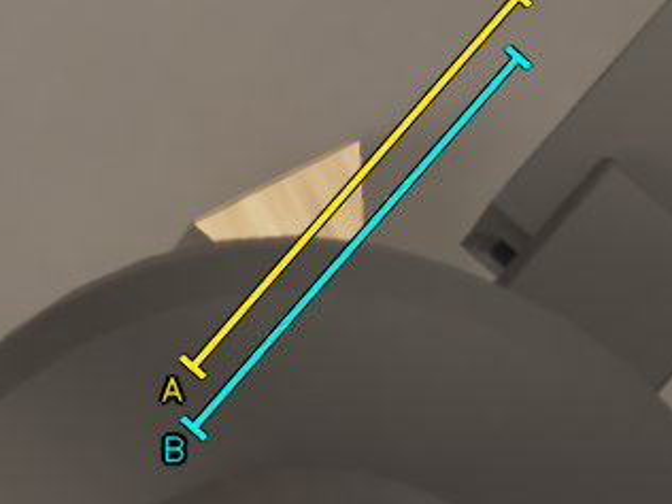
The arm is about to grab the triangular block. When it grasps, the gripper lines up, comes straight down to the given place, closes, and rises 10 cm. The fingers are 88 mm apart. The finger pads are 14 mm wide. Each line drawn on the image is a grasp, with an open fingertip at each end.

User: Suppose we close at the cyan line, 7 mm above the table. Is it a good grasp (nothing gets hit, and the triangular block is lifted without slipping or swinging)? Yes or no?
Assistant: Yes
